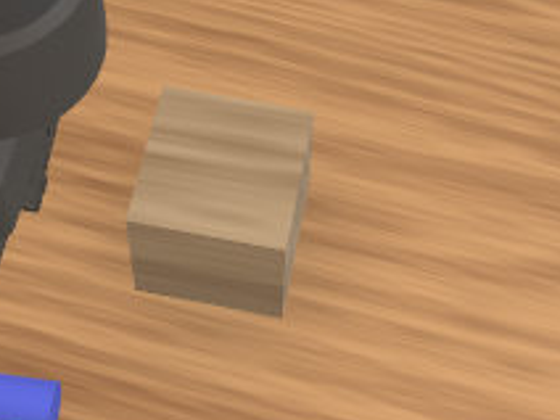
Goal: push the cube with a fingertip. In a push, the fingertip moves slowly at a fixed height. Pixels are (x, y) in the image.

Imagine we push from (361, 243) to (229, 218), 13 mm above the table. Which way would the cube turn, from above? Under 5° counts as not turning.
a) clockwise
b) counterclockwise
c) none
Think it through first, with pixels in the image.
In the image, it goes mostly left.
The center of mass is at (223, 202). Projected to the push's height, it's at (223, 219).
The push's line passes through the center of mass.
Pushing left, through the center of mass, slides it with almost no turn.
Answer: c
